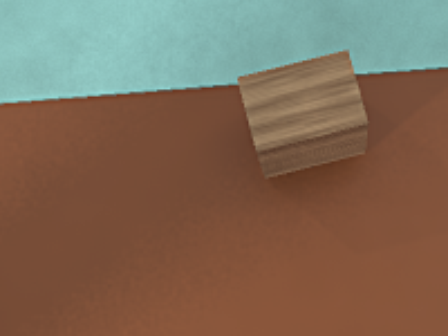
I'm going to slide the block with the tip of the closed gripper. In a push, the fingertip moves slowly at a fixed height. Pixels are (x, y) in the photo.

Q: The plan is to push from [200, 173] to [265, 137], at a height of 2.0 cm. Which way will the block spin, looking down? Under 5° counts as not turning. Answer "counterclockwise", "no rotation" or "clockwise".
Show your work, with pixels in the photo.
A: In the photo, it goes mostly right.
The center of mass is at [304, 117].
The push's line passes through the center of mass.
Pushing right, through the center of mass, slides it with almost no turn.
Answer: no rotation
